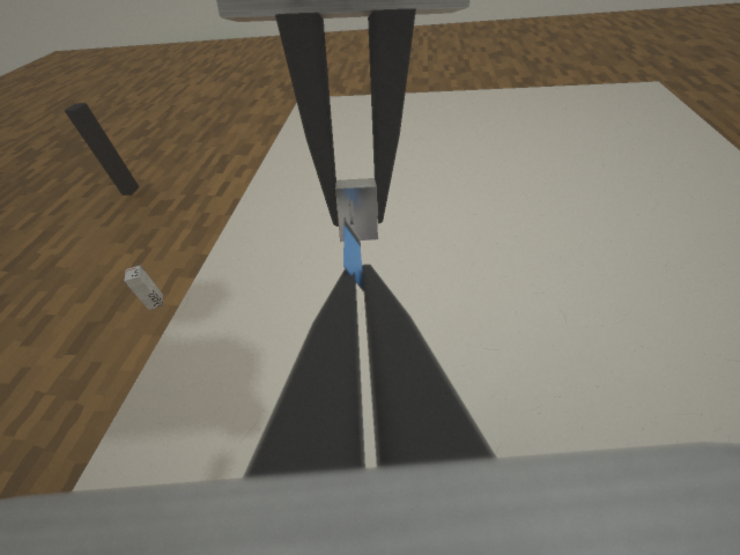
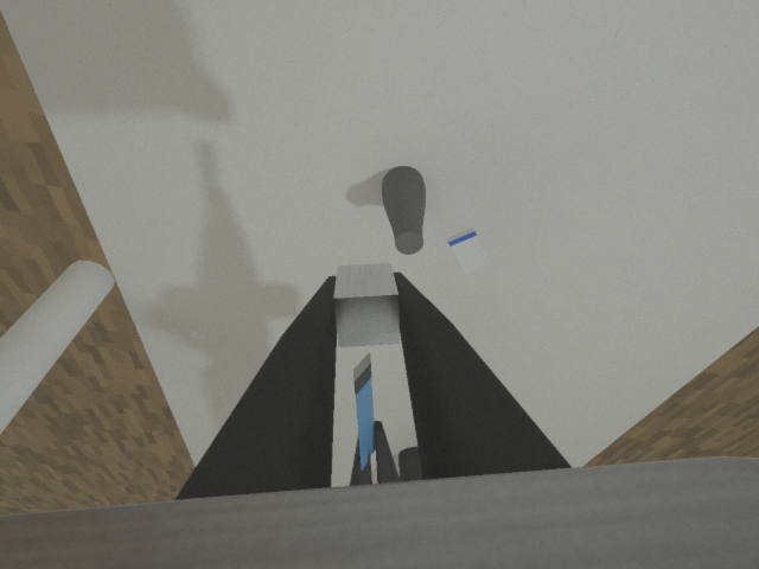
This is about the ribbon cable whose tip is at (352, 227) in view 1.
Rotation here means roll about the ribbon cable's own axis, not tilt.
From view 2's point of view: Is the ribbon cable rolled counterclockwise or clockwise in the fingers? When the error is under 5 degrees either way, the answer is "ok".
Clockwise
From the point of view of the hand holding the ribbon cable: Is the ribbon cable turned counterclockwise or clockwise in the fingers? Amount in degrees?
Counterclockwise, 31 degrees
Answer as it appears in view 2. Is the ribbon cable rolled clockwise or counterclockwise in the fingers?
Clockwise
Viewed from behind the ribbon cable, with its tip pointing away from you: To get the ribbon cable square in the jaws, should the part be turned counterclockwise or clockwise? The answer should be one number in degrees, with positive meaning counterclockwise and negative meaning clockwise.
-31
